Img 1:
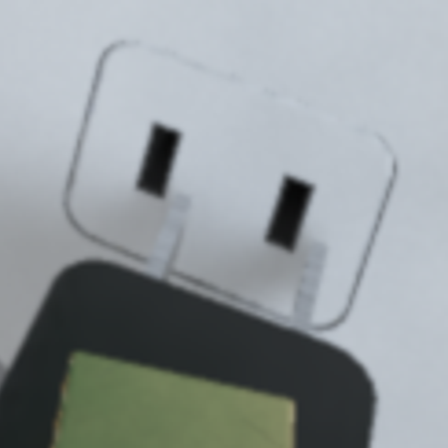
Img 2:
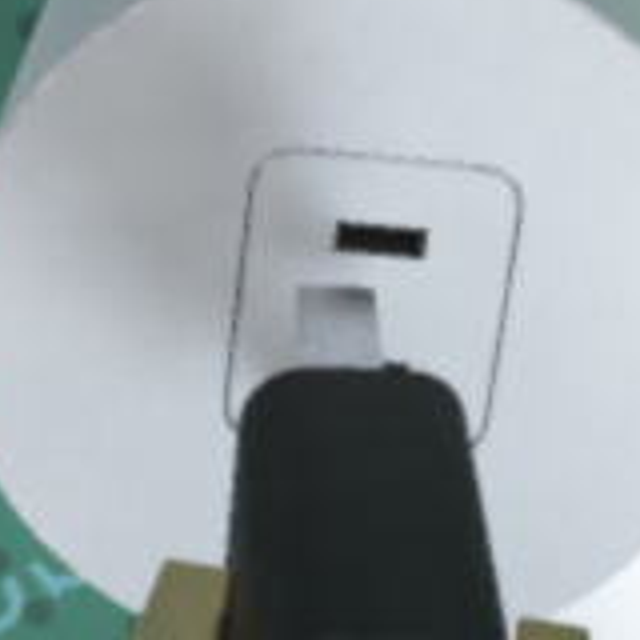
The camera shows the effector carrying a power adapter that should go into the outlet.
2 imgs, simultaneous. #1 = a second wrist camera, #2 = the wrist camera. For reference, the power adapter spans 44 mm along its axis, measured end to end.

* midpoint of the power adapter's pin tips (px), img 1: [245, 245]
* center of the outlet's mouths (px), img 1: [223, 186]
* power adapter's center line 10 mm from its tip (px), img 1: [221, 317]
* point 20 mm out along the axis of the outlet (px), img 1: [159, 339]
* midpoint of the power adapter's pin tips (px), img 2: [327, 357]
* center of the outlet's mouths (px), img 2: [371, 307]
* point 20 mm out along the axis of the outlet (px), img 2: [377, 473]
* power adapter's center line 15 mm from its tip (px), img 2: [338, 490]
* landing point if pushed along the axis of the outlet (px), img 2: [327, 341]
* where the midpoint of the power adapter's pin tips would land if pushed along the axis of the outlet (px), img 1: [250, 230]
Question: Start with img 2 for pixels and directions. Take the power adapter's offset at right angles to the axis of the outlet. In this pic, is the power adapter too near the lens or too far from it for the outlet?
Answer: Too far
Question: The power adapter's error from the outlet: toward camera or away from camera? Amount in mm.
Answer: Away from camera, 3 mm.
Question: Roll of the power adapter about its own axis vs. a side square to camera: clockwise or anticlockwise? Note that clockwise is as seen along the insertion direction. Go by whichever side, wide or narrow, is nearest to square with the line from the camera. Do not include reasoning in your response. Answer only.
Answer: clockwise
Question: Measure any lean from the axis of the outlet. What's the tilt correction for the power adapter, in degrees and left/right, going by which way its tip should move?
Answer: 3° right
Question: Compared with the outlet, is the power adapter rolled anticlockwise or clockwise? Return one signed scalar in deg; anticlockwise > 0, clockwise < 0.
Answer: +2
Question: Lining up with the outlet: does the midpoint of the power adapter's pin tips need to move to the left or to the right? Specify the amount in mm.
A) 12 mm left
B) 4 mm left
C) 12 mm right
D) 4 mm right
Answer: D
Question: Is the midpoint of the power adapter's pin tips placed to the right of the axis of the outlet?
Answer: no
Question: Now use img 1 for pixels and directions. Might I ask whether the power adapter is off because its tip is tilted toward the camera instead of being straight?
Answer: No
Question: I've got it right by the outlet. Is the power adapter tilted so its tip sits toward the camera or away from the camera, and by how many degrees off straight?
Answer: Tip away from the camera, 4°
